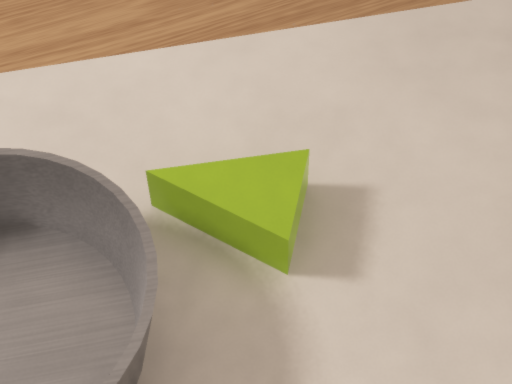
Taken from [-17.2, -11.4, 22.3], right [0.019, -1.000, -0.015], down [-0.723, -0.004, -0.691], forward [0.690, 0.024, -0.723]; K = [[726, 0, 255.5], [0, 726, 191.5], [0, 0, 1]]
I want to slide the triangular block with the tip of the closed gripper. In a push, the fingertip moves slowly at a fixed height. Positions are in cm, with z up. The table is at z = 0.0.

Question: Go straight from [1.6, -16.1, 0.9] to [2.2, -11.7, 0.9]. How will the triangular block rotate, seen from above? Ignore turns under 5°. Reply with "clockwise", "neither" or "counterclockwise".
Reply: neither
